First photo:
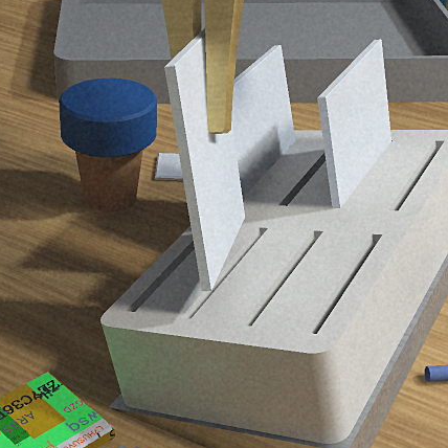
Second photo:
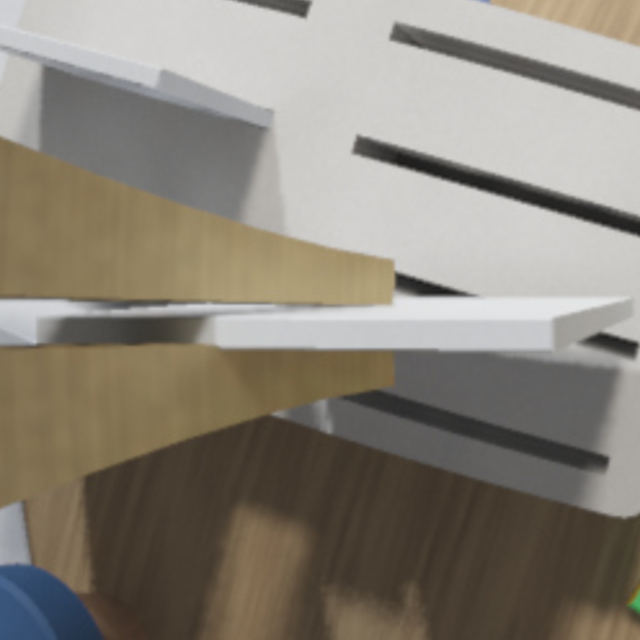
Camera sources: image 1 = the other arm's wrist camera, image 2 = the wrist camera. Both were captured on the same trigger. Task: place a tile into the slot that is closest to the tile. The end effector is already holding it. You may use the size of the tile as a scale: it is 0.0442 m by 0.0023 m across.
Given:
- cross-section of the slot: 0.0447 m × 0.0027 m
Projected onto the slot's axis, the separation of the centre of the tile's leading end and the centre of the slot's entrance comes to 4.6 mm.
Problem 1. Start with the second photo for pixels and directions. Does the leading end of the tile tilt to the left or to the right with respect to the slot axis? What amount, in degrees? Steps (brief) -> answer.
Leading end at [459, 306]
50 mm back along its center line: [266, 331]
If it were straight, that would be at [320, 347]
The difference has a component of 53.9 px to the left
At about 12.36 px/mm, that's 53.9 / 12.36 = 4.4 mm
Its back end leans asin(4.4 / 50) = 5° that way, so its leading end points to the right
Answer: Right, 5°
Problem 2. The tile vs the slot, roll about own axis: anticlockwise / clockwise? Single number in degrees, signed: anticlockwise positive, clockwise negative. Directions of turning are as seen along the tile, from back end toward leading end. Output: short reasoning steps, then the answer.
Across its leading end, its midline runs from [459, 297] to [459, 316]
Matched to the slot, that would run from [461, 297] to [457, 315]
So it's rolled about 16° anticlockwise
Answer: +16
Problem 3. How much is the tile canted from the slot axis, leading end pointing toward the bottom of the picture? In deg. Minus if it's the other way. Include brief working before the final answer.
Leading end at [459, 306]
50 mm back along its center line: [266, 331]
If it were straight, that would be at [320, 347]
The difference has a component of 16.9 px toward the top of the picture
At about 14.31 px/mm, that's 16.9 / 14.31 = 1.2 mm
Its back end leans asin(1.2 / 50) = 1° that way, so its leading end points toward the bottom of the picture
Answer: +1
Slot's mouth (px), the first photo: [227, 269]
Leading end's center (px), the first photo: [225, 251]
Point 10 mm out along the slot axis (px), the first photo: [220, 234]
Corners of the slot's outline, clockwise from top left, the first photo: [259, 227], [268, 228], [190, 318], [180, 317]
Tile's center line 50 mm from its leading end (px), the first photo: [194, 51]
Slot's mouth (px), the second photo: [474, 305]
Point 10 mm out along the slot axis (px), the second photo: [459, 310]
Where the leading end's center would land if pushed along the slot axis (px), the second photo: [466, 304]
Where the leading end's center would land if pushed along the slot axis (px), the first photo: [228, 267]
